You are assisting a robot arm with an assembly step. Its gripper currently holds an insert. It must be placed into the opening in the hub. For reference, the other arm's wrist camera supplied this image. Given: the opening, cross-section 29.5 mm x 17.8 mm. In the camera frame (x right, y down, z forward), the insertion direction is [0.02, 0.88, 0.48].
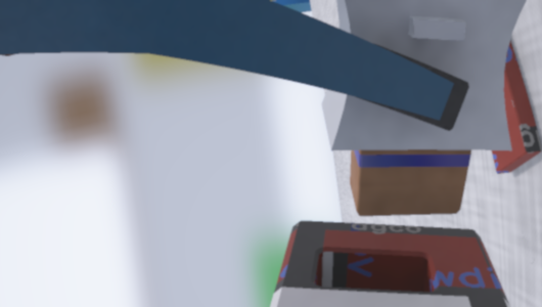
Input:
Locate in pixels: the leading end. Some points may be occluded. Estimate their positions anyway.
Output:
(403, 199)

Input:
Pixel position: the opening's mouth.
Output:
(374, 267)

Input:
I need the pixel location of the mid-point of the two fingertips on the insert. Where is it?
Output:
(422, 91)

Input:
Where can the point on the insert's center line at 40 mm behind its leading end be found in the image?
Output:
(418, 43)

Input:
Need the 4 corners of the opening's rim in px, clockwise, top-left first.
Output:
(319, 248), (427, 253), (436, 290), (313, 283)

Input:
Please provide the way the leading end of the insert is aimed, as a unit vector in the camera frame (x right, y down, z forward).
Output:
[0.03, 0.79, 0.62]

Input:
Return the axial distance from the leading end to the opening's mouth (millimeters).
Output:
16.1 mm

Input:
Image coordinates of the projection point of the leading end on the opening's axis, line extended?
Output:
(379, 210)

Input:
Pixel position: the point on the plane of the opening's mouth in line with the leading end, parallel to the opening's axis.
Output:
(398, 255)

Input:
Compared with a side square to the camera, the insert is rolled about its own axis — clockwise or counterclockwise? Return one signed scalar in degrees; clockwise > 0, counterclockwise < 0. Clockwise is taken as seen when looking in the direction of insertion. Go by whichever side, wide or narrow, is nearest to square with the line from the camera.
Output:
-16

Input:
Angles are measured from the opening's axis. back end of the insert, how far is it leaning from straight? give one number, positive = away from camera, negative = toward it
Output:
-9°

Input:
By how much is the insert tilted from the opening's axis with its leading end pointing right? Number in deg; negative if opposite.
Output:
-1

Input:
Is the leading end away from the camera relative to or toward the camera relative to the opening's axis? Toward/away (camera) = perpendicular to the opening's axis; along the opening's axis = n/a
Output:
Away

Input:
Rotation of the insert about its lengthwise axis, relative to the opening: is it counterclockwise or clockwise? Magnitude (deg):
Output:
Counterclockwise, 8°

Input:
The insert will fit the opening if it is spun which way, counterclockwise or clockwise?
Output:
clockwise

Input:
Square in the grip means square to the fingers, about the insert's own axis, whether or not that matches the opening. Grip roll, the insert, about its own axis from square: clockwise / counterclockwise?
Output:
Clockwise

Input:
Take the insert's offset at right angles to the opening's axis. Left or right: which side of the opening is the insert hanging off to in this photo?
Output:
right

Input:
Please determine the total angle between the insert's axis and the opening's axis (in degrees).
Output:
9°
